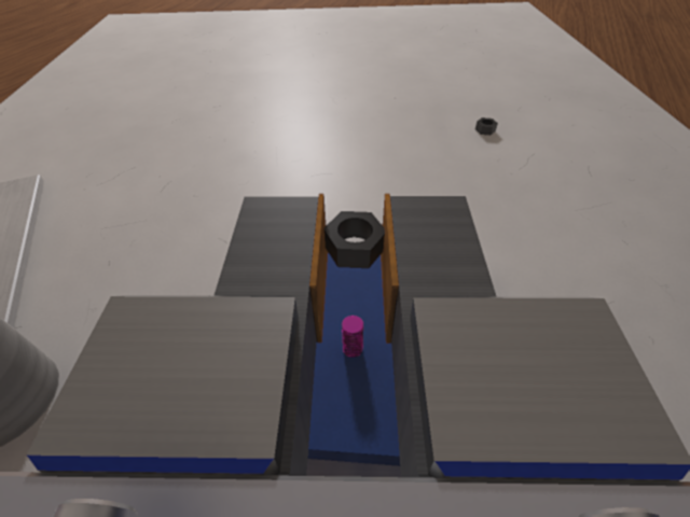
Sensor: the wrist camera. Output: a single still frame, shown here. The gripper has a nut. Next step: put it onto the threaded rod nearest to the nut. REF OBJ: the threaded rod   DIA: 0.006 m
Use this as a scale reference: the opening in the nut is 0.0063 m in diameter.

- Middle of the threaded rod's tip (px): (352, 324)
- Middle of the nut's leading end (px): (354, 249)
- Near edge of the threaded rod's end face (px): (352, 333)
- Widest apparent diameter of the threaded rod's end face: 21 px
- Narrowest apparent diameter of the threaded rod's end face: 18 px
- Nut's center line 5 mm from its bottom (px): (355, 229)
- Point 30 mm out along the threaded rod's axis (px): (352, 245)
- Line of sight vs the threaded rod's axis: 34°
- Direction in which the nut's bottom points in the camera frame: [0.00, 0.68, 0.74]
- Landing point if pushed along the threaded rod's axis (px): (354, 353)
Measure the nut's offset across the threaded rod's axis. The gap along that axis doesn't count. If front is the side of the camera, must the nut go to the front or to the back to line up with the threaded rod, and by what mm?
To the back, 8.9 mm.
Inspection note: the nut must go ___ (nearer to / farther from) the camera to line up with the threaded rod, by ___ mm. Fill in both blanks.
Farther from, 8.9 mm
